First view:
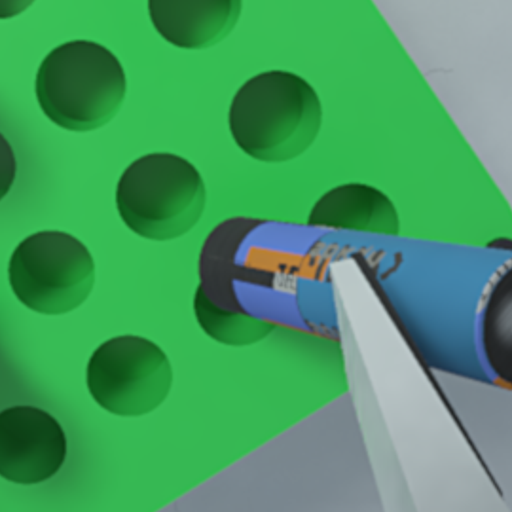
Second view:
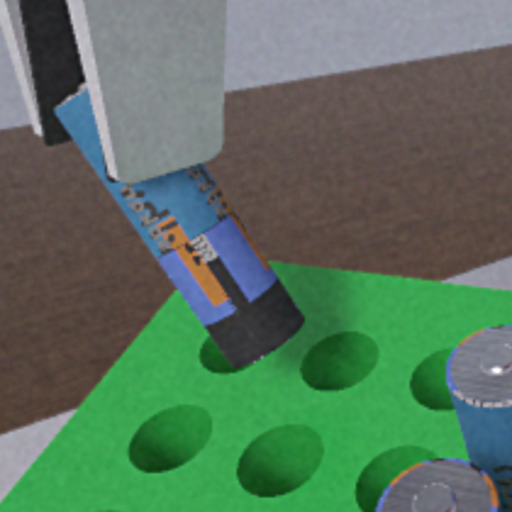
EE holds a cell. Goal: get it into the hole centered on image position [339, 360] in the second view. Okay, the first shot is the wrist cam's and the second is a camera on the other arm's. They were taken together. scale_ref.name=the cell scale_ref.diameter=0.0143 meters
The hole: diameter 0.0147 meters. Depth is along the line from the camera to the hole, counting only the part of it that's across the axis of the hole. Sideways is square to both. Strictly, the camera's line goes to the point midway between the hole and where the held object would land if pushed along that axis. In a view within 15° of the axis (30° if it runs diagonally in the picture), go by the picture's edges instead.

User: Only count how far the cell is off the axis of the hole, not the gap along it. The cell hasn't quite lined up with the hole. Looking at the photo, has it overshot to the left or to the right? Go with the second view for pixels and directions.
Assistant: It has overshot to the left.

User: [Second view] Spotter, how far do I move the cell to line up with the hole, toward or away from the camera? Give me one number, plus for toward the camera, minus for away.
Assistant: -4 mm

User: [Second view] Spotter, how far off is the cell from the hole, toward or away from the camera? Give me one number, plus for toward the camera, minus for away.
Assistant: +4 mm

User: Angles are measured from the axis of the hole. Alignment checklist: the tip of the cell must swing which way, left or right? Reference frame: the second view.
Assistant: left

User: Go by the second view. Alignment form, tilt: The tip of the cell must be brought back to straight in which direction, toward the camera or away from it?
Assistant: The tip must be brought back 28° away from the camera.
